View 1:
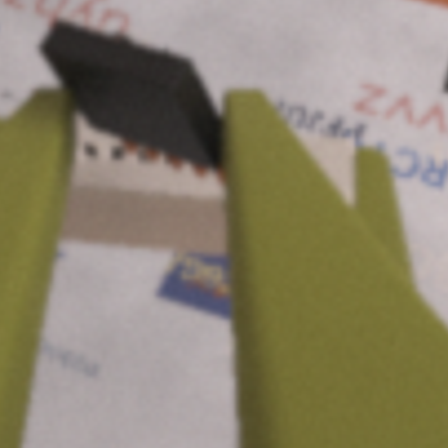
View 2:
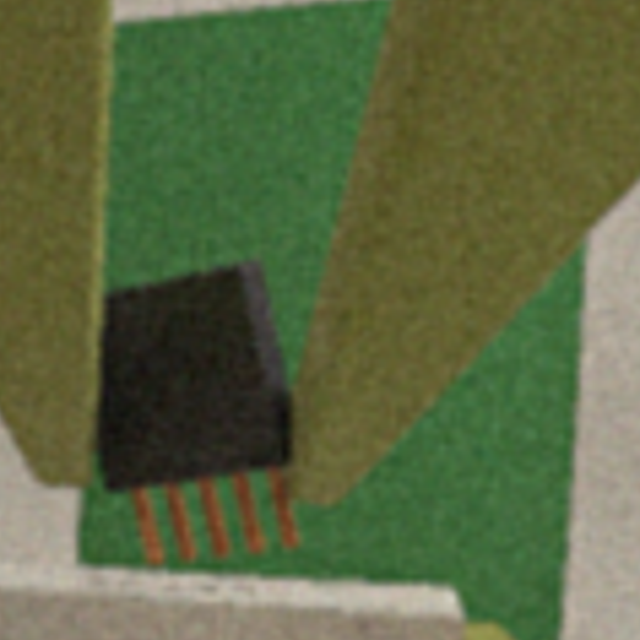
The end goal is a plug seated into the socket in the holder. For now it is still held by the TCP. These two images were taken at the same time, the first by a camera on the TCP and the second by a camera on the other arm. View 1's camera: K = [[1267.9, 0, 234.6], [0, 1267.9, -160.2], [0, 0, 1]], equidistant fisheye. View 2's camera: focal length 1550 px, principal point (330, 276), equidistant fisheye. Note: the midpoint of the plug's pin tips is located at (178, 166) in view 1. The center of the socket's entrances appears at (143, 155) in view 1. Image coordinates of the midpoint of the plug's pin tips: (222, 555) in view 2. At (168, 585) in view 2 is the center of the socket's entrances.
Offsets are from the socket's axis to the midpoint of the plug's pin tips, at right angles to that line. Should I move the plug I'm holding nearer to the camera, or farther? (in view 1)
I should move it farther.
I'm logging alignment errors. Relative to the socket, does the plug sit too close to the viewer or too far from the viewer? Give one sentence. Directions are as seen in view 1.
It sits too close to the viewer.
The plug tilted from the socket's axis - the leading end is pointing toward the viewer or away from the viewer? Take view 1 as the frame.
Toward
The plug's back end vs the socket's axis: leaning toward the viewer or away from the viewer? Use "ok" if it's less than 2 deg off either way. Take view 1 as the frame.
Away
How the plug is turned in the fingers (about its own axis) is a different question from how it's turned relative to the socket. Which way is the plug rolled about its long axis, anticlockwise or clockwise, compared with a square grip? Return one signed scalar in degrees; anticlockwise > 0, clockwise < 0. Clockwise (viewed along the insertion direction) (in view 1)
-29
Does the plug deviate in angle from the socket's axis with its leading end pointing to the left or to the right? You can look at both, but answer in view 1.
Right
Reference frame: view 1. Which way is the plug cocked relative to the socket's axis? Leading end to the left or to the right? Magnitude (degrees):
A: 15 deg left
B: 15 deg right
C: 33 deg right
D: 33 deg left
B
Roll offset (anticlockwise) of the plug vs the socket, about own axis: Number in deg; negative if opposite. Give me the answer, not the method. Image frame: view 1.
-23
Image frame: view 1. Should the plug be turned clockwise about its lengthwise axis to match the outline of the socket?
No
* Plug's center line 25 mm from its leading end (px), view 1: (113, 55)
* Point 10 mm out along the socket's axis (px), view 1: (140, 116)
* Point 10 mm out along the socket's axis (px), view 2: (173, 480)
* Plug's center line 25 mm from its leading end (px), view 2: (160, 287)
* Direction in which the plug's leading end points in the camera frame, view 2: [0.22, 0.98, 0.03]
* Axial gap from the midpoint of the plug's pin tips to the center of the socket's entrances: 3.9 mm
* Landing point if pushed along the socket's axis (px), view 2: (220, 597)
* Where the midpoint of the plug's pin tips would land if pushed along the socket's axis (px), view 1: (179, 181)
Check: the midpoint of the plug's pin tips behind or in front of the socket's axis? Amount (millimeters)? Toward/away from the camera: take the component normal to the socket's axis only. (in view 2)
In front, 3.6 mm
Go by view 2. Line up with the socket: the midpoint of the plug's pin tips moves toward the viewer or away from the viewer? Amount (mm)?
Away, 3.6 mm
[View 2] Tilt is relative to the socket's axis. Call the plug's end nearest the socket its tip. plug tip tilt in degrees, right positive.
16
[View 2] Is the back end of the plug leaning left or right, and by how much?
Left, 16°
